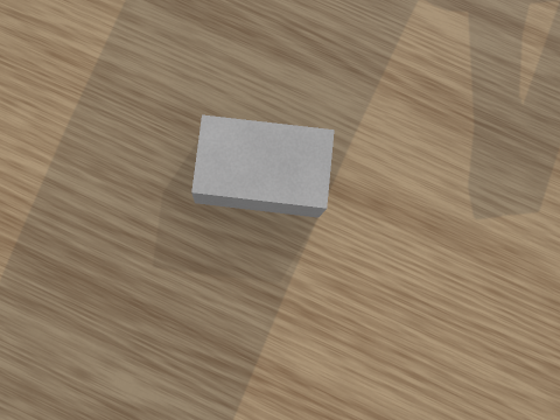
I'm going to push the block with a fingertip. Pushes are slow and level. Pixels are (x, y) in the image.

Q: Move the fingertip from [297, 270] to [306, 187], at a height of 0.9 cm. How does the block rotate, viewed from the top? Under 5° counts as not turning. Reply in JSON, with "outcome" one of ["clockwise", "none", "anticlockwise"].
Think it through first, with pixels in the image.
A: In the image, it goes mostly up.
The center of mass is at [262, 167].
The push's line passes right of the center of mass.
Pushing up, right of the center of mass, turns it counterclockwise.
Answer: {"outcome": "anticlockwise"}
